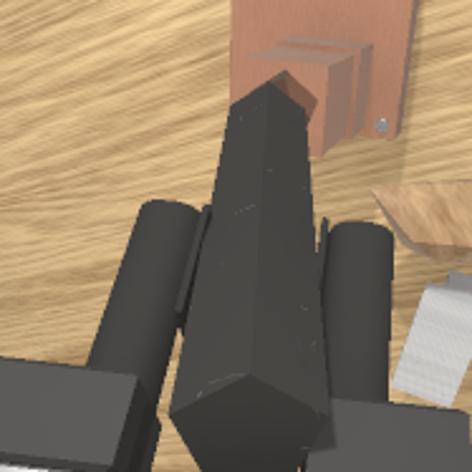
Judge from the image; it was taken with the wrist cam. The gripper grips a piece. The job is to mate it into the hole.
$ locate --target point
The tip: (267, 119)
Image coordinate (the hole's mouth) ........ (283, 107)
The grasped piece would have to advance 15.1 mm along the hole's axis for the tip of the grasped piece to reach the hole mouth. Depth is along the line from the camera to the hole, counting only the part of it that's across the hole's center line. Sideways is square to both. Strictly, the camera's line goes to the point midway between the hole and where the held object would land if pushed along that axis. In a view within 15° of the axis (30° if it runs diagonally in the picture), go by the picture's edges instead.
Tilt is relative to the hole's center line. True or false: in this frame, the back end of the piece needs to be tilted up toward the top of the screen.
True
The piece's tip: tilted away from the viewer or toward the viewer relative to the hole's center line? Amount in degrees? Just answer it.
11 degrees away
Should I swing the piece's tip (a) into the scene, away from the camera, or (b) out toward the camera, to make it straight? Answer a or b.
b
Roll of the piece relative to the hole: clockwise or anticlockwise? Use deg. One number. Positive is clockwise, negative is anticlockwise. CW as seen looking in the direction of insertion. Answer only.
0
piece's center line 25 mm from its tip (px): (265, 156)
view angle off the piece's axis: 22 degrees
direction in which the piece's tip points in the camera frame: [-0.04, -0.57, 0.82]
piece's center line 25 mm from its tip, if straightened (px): (234, 137)
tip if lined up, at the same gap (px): (266, 116)
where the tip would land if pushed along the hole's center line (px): (284, 110)
